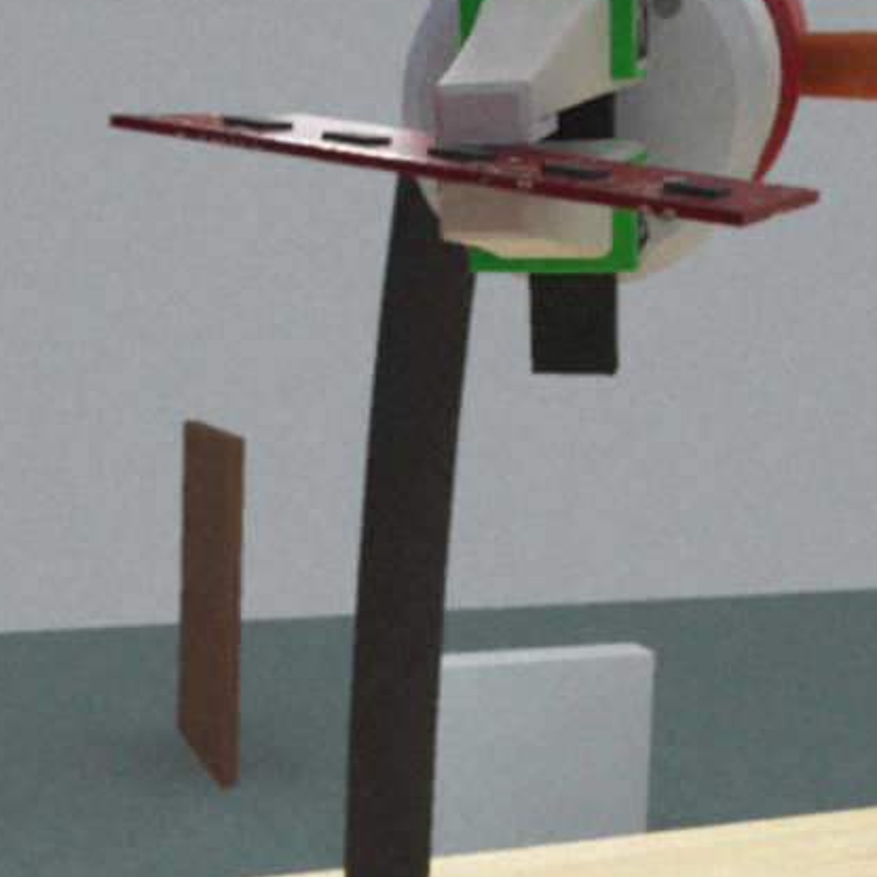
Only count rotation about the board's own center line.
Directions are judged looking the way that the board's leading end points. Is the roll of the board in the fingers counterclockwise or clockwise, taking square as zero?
Counterclockwise
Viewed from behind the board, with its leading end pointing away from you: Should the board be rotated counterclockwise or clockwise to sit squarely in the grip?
Clockwise
